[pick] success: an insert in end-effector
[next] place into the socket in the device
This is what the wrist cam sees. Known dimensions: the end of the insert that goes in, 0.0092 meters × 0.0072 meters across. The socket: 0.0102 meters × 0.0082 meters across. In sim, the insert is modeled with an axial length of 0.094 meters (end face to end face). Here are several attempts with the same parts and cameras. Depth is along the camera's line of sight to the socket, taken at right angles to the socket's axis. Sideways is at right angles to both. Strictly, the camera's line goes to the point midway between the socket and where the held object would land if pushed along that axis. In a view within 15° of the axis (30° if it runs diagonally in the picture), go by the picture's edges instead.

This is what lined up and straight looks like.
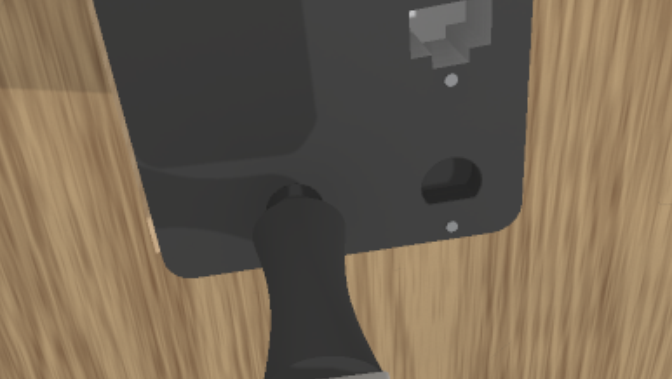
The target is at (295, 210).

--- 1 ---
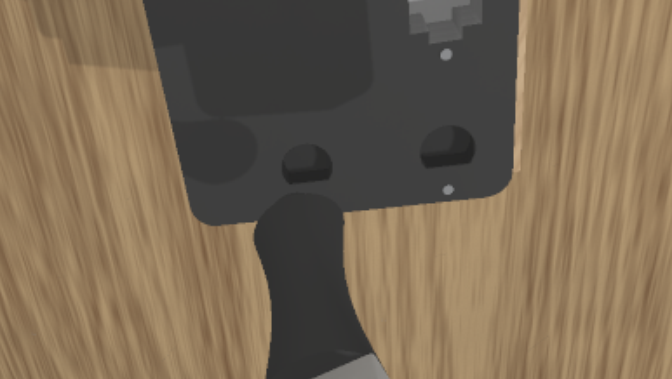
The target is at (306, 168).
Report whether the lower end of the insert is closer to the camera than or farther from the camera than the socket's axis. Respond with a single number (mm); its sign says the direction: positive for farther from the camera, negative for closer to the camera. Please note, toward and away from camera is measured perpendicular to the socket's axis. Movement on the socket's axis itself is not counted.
-1.2

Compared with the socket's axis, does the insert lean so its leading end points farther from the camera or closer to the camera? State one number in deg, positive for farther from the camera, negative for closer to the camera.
0.3

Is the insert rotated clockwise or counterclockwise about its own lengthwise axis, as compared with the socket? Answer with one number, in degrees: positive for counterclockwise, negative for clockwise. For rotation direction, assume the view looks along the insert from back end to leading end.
20.7
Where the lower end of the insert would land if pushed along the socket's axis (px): (301, 162)
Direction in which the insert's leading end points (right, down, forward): [0.03, -0.57, 0.82]
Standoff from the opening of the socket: 23.5 mm

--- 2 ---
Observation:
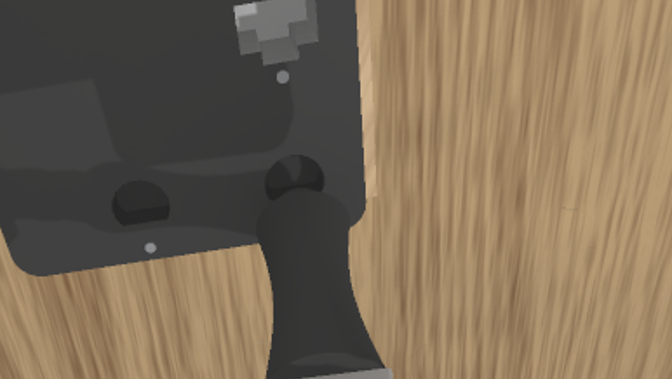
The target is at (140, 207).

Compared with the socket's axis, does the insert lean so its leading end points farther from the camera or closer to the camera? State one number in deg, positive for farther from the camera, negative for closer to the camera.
-1.3

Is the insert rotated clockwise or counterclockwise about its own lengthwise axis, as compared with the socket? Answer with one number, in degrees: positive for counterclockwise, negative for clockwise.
1.5
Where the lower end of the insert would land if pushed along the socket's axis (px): (298, 205)
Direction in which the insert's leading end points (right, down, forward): [0.03, -0.58, 0.81]
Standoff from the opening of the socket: 2.0 mm

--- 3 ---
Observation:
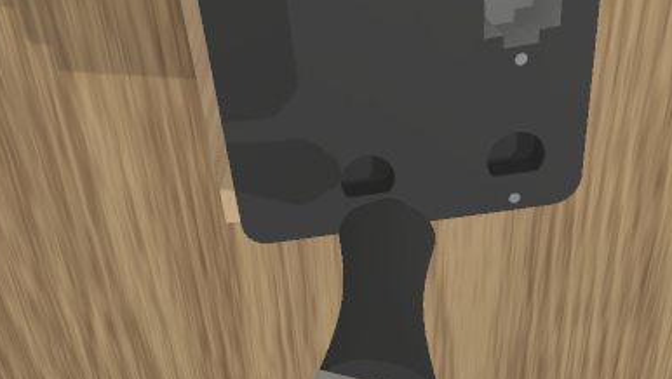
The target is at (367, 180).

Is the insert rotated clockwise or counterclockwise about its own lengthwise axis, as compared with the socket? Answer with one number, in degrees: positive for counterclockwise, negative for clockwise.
-18.0
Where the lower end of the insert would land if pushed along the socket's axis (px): (375, 179)
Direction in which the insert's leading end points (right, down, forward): [0.23, -0.56, 0.80]
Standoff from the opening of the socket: 17.4 mm
